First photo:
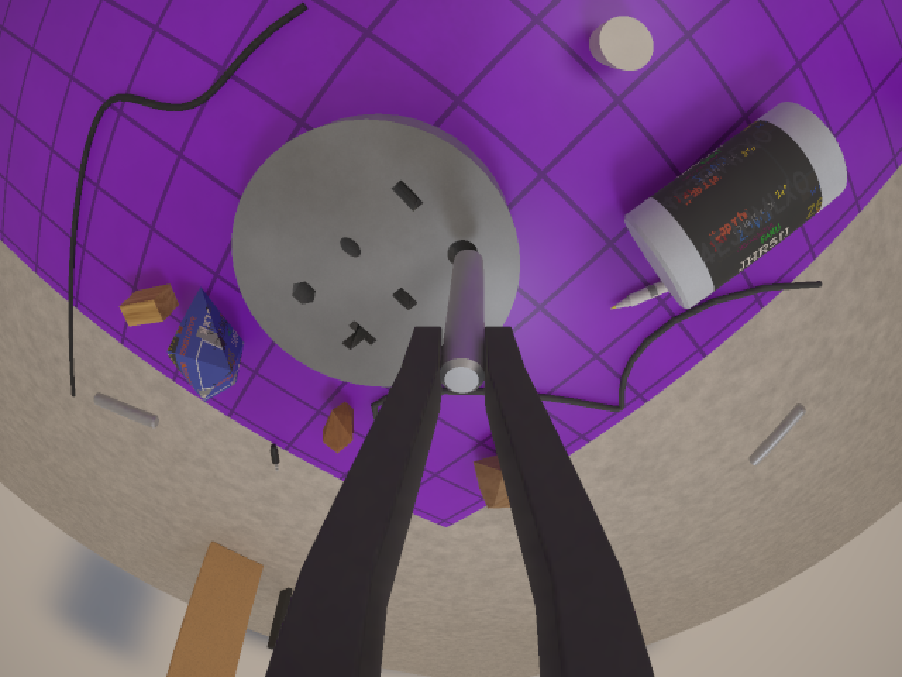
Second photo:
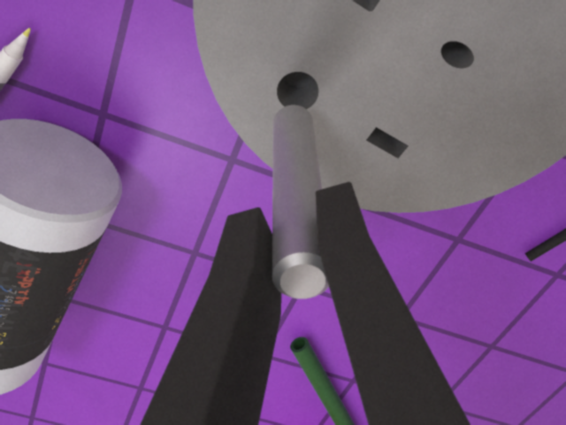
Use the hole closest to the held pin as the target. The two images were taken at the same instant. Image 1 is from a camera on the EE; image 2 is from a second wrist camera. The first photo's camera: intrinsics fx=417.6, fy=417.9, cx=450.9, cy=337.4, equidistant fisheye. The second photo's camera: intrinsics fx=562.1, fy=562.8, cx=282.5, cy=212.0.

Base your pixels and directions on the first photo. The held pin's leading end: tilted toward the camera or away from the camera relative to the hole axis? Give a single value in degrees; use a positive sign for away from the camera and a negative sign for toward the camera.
0

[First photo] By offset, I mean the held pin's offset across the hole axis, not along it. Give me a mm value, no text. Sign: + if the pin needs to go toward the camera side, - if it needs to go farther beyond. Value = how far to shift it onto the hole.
-3.2

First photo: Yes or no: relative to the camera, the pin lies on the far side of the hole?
No
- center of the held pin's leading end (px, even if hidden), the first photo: [468, 261]
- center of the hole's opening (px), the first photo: [462, 254]
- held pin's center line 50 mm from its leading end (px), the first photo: [465, 322]
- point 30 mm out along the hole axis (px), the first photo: [462, 282]
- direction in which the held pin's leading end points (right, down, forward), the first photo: [0.06, -0.58, 0.81]
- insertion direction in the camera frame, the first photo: [0.02, -0.58, 0.82]
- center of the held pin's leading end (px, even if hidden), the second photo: [292, 121]
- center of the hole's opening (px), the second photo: [297, 91]
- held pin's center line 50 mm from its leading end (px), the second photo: [298, 204]
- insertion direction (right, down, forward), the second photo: [0.02, -0.58, 0.82]
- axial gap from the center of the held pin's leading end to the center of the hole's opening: 15.4 mm
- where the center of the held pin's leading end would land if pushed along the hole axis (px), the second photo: [293, 102]
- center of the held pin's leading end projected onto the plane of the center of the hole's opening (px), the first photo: [468, 248]
